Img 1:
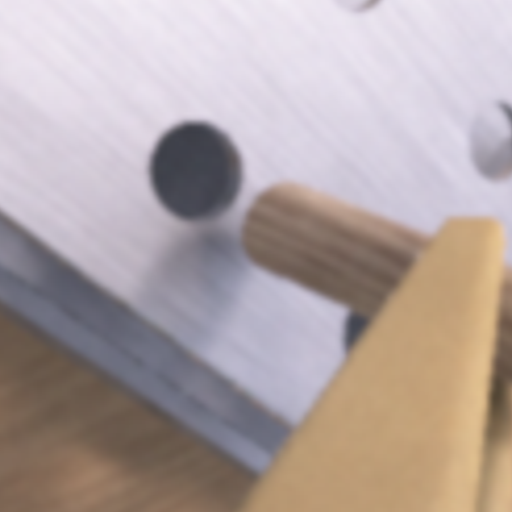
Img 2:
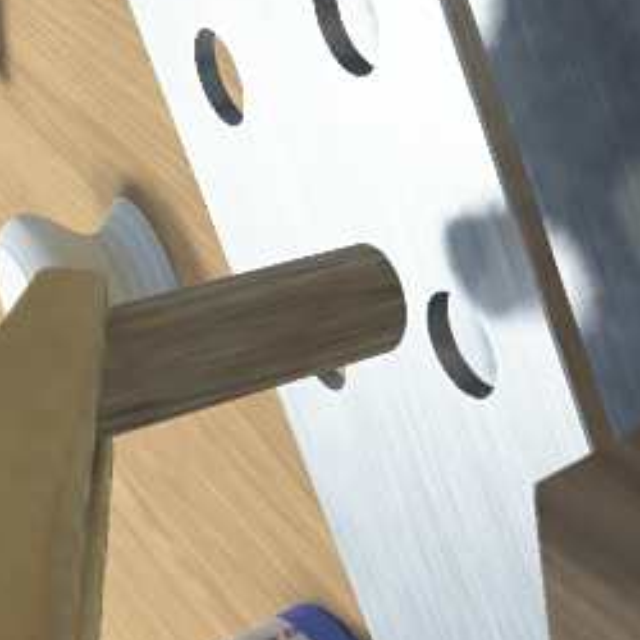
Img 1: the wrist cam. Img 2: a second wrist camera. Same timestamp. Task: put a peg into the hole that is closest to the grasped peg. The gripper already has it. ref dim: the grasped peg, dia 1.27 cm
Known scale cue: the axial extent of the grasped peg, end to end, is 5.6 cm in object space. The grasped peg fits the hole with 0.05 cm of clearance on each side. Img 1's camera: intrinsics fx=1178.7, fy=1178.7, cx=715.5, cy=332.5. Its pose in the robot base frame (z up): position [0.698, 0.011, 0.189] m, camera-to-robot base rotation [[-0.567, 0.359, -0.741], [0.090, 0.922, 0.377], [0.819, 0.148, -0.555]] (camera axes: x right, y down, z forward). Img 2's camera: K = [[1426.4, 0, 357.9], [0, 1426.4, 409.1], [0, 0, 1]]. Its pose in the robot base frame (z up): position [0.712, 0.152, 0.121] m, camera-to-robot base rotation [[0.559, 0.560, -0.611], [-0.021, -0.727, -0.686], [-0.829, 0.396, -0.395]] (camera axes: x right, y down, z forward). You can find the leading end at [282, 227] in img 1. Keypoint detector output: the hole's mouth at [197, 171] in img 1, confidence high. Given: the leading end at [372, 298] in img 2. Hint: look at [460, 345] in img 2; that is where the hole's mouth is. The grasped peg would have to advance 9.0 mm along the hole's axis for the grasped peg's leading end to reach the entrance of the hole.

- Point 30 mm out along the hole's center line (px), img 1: [342, 189]
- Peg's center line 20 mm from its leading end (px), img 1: [383, 270]
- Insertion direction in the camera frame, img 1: [-0.82, -0.15, 0.55]
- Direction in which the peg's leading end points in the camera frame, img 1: [-0.81, -0.31, 0.49]
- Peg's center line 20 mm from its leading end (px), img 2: [218, 341]
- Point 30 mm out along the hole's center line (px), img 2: [237, 450]
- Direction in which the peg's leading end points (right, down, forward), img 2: [0.81, -0.27, 0.52]
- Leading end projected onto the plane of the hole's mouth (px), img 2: [438, 269]
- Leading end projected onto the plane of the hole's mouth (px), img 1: [242, 220]
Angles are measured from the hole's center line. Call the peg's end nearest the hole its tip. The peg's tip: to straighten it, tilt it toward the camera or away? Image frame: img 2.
Toward, by 8°.
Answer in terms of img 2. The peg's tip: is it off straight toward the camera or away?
Away, by 8°.
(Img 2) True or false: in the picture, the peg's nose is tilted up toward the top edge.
False
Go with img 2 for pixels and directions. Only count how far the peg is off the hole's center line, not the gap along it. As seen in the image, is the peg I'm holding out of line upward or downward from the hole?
upward
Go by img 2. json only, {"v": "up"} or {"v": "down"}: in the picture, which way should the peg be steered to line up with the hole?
{"v": "down"}
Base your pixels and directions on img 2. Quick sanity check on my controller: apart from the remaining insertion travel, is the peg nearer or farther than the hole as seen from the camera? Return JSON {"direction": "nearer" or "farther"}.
{"direction": "nearer"}
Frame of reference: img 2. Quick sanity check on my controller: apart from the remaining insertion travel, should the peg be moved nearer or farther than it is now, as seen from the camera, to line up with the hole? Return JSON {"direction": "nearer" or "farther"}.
{"direction": "farther"}
